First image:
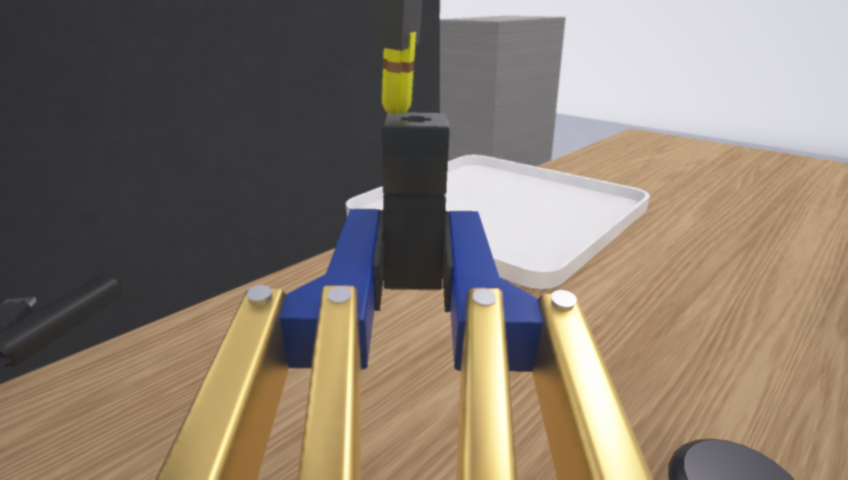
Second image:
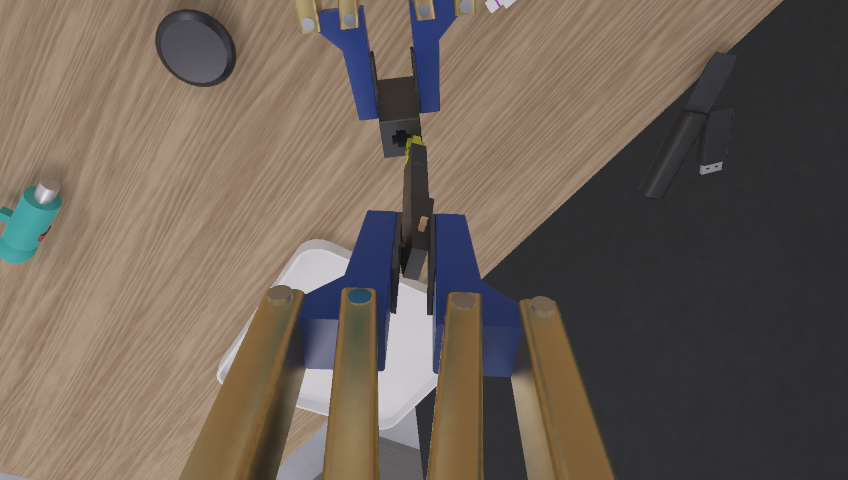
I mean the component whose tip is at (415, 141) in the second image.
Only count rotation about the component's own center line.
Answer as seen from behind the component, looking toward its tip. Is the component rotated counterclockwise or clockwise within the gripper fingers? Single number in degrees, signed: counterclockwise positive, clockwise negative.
-13
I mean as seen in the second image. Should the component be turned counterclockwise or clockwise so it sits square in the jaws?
Counterclockwise
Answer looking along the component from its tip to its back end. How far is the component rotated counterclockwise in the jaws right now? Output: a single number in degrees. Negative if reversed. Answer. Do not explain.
13
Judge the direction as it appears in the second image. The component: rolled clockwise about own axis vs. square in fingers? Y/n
Yes
